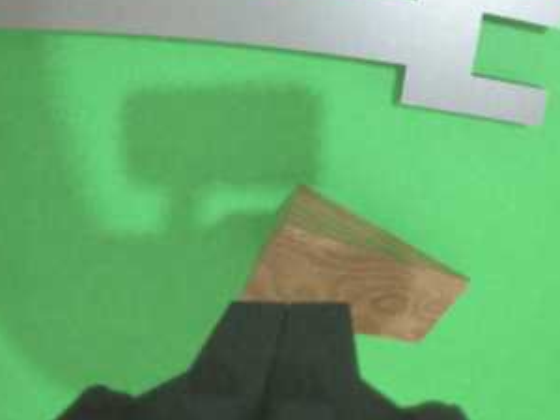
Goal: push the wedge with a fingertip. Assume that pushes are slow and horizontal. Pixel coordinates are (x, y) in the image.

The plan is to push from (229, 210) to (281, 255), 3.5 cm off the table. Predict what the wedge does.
It slides along with almost no turn.
